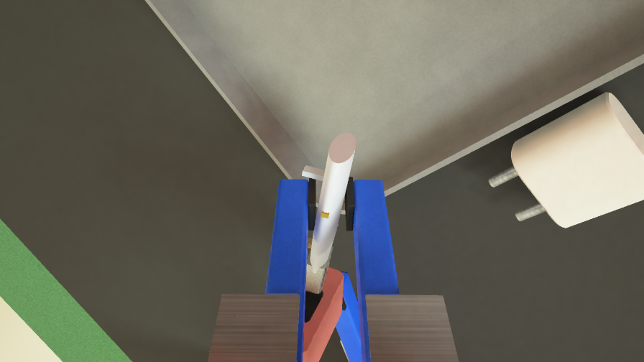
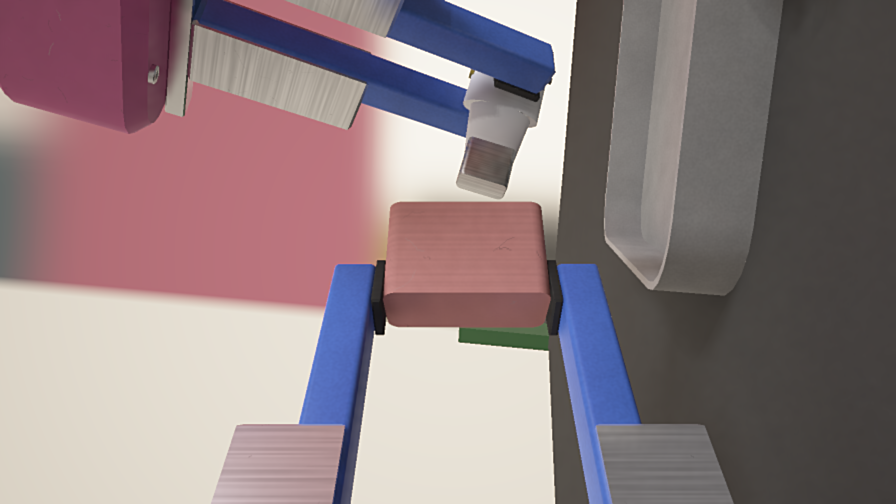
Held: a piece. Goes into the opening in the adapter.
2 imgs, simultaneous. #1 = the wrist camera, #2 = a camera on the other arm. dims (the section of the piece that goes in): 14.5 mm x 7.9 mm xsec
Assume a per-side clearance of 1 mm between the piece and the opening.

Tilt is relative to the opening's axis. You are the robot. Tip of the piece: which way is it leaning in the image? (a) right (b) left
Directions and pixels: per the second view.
b

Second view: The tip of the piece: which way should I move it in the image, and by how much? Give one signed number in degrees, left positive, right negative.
-14°

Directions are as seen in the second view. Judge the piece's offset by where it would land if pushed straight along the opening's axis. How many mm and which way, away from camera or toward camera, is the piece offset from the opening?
1.9 mm toward the camera.

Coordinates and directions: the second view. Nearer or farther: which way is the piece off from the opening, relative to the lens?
Nearer

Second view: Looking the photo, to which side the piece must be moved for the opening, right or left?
Left

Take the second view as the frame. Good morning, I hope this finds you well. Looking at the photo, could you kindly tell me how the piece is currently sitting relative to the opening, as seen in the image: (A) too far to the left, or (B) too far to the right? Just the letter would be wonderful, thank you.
B

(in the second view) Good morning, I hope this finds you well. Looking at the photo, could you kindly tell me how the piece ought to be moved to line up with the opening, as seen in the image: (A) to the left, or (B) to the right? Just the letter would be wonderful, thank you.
A

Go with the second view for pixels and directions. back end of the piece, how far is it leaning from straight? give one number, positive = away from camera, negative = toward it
-4°

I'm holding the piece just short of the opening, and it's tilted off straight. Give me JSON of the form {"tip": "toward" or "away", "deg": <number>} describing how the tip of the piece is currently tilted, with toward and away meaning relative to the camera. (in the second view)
{"tip": "away", "deg": 4}

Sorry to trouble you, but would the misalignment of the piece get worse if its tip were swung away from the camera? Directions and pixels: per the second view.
Yes
